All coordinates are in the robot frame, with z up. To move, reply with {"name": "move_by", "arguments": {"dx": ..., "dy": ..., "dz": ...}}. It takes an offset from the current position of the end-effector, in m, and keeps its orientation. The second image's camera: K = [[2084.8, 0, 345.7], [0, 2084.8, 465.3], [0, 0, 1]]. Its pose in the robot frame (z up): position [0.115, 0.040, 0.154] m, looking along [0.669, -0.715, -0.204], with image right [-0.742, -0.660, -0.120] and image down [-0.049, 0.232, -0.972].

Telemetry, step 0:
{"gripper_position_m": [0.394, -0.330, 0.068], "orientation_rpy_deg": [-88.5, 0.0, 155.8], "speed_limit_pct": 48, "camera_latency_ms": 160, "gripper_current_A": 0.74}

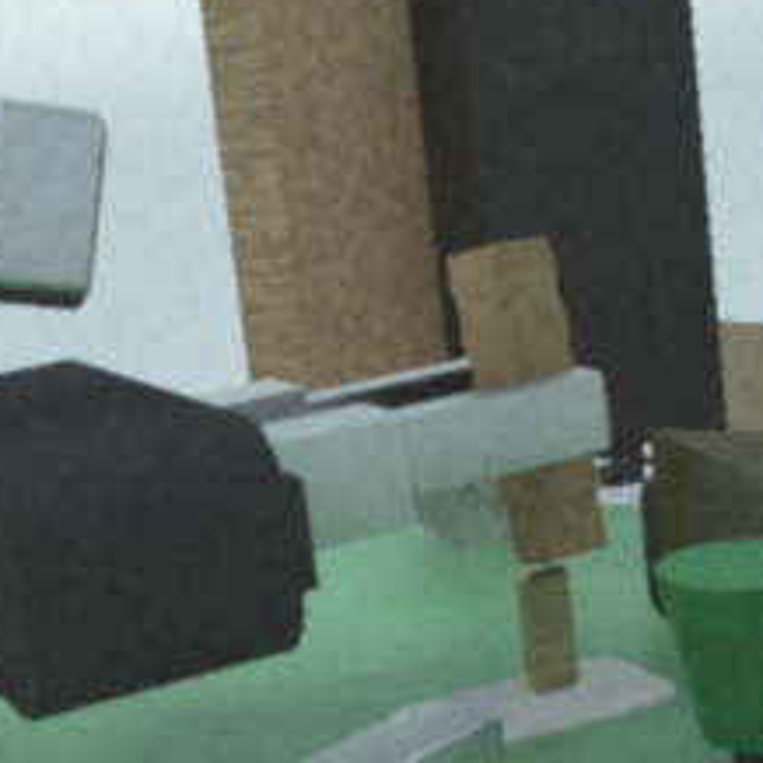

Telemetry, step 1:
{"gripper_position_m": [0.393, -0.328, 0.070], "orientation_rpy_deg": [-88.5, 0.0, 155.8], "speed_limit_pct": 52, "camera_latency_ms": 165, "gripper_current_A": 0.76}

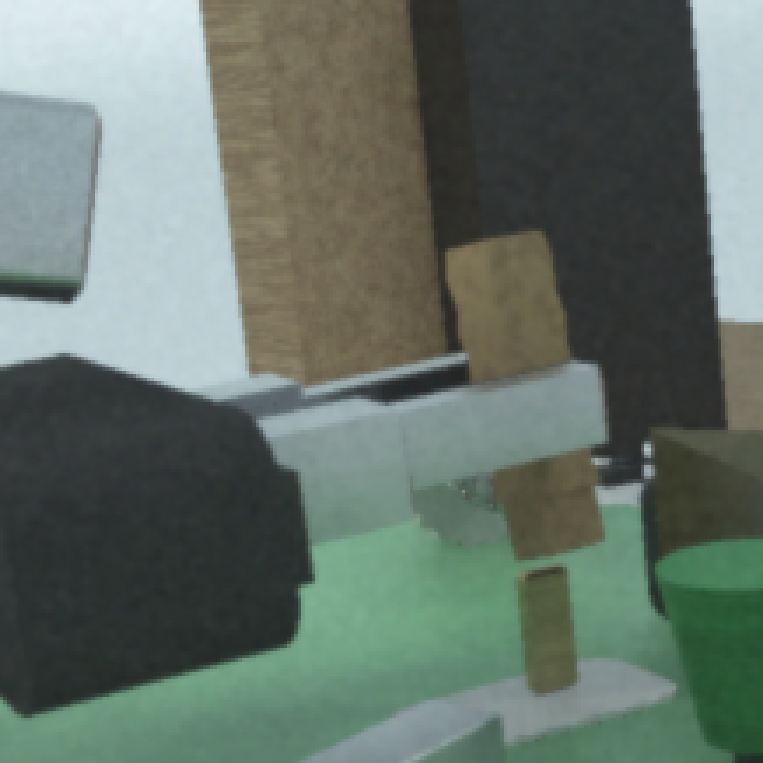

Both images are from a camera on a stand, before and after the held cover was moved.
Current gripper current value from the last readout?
0.76 A
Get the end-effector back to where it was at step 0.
{"name": "move_by", "arguments": {"dx": 0.001, "dy": -0.002, "dz": -0.002}}
